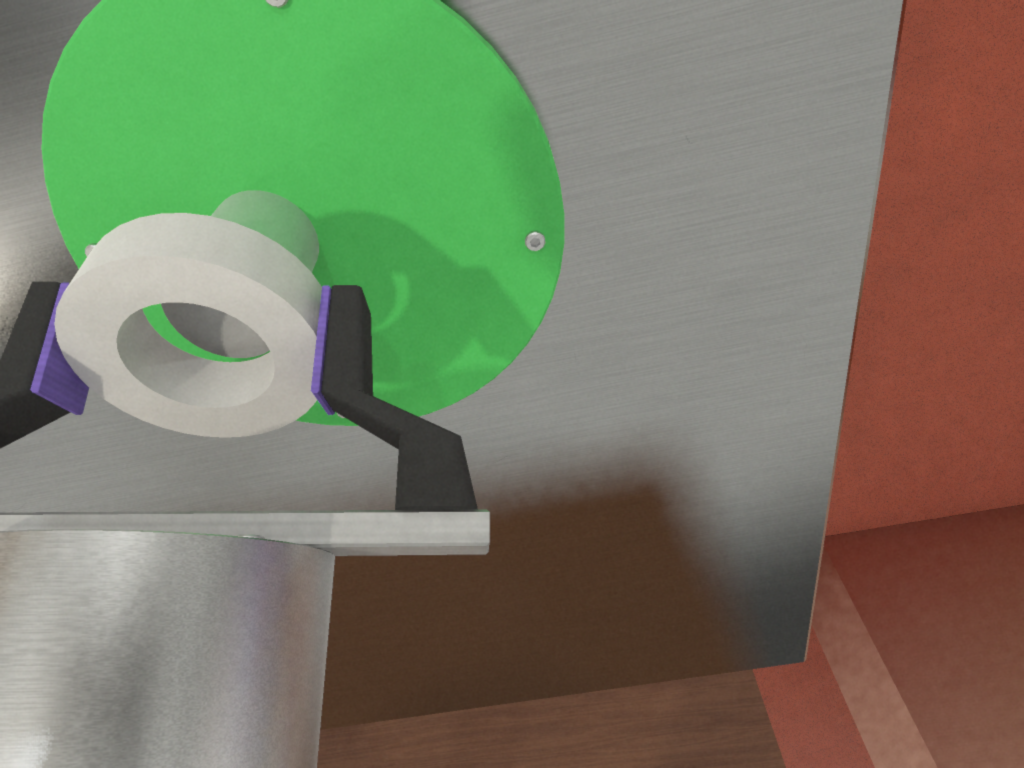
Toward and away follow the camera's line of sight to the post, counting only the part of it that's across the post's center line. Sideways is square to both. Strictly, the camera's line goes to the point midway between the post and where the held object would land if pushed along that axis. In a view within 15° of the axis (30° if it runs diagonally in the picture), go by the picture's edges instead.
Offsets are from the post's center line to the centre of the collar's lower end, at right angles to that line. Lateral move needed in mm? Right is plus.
1 mm
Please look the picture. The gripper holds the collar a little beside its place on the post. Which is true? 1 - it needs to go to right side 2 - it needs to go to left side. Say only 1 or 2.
1
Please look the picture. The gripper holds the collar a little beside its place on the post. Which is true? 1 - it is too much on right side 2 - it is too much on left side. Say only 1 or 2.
2
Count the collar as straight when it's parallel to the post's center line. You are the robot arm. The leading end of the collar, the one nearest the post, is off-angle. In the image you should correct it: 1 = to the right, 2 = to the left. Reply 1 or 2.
1
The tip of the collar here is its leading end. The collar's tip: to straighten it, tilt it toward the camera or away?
Away, by 4°.
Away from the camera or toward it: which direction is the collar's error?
Toward the camera.
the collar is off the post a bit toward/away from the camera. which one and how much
toward, 2 mm
